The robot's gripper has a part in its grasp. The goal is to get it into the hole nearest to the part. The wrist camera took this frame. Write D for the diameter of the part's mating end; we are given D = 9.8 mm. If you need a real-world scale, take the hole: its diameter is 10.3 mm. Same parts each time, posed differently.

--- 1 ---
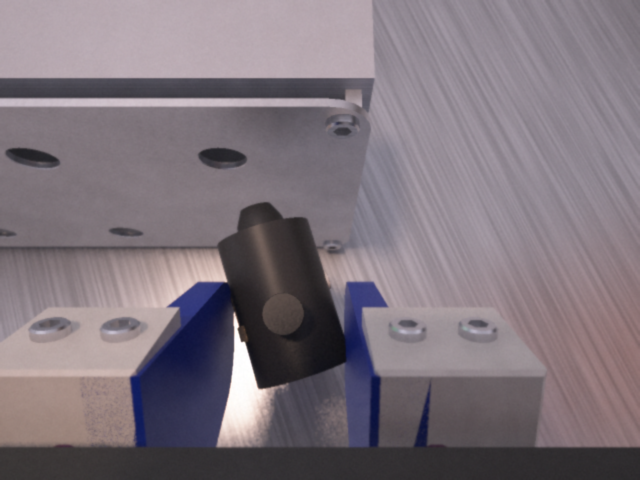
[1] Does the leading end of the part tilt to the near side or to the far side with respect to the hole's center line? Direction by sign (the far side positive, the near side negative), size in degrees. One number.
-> -4
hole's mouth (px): (222, 159)
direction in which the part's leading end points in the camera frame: [-0.30, -0.94, 0.15]
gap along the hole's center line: 1.1 cm

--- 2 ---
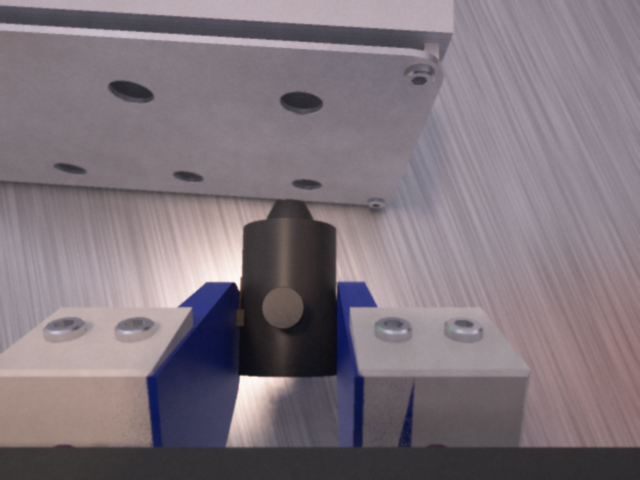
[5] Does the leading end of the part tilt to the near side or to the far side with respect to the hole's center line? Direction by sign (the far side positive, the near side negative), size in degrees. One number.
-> -2
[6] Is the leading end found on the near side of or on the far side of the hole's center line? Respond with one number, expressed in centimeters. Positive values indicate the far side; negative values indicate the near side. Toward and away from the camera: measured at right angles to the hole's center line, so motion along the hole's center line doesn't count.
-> -0.6
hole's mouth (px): (301, 103)
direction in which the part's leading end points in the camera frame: [0.00, -0.98, 0.21]
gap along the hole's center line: 2.7 cm

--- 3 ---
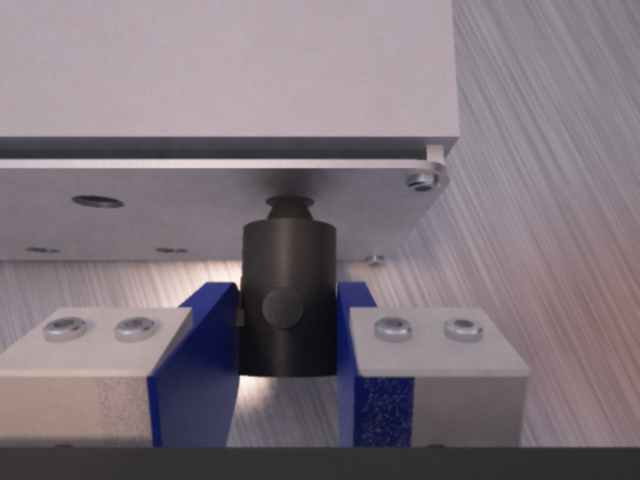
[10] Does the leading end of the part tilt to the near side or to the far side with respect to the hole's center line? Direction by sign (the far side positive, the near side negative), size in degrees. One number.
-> 0
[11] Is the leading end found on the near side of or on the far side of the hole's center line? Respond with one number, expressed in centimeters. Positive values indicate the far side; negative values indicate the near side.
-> 0.0
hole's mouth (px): (290, 202)
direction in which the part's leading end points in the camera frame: [0.00, -0.98, 0.21]
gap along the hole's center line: 0.0 cm

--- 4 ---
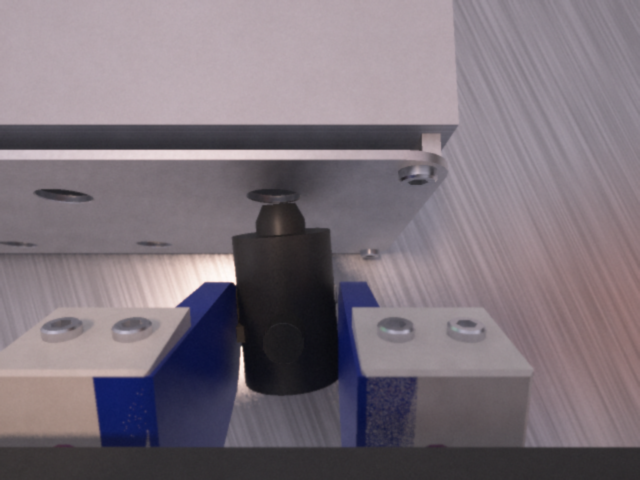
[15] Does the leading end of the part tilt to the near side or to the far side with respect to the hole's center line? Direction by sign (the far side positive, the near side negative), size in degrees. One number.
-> -15
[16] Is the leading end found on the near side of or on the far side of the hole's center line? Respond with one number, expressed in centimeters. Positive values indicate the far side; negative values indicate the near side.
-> 0.2
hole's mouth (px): (273, 196)
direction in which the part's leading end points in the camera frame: [-0.08, -0.99, -0.09]
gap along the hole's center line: 0.1 cm

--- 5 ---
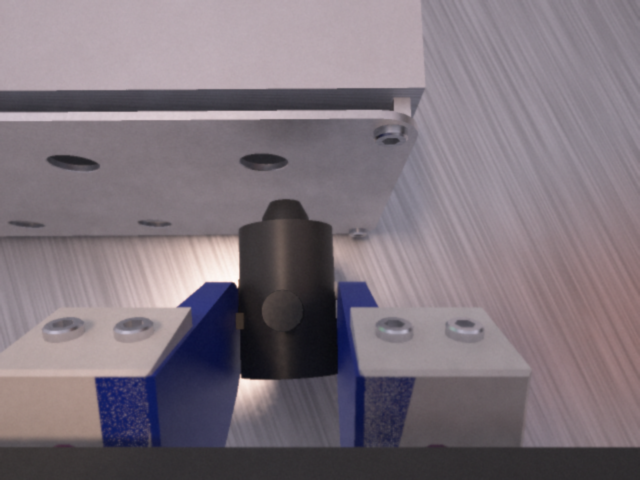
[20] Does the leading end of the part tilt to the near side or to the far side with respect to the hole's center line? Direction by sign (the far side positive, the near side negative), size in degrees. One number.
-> -1
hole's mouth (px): (263, 162)
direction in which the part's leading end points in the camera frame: [-0.04, -0.98, 0.18]
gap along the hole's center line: 0.9 cm

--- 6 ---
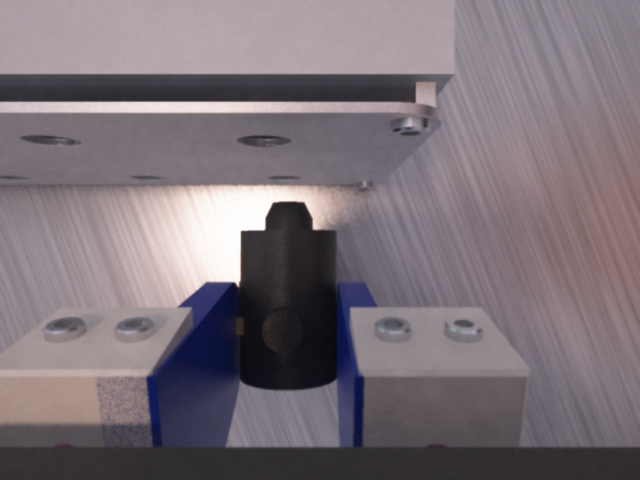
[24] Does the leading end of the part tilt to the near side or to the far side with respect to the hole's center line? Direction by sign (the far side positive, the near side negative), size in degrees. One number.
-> 0
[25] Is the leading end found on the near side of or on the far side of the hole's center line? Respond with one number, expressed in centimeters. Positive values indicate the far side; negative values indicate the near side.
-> 0.5
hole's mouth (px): (264, 141)
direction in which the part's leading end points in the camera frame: [0.00, -1.00, 0.01]
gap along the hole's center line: 1.1 cm

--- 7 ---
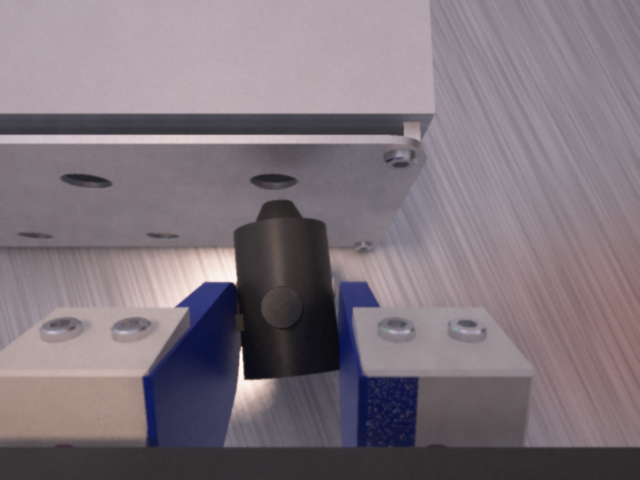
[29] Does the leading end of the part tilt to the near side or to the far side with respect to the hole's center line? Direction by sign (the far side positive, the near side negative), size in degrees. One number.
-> 1
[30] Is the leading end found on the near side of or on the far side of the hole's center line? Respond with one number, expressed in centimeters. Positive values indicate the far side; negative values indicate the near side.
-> -0.2
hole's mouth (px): (274, 182)
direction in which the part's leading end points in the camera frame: [-0.11, -0.97, 0.21]
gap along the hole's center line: 0.5 cm
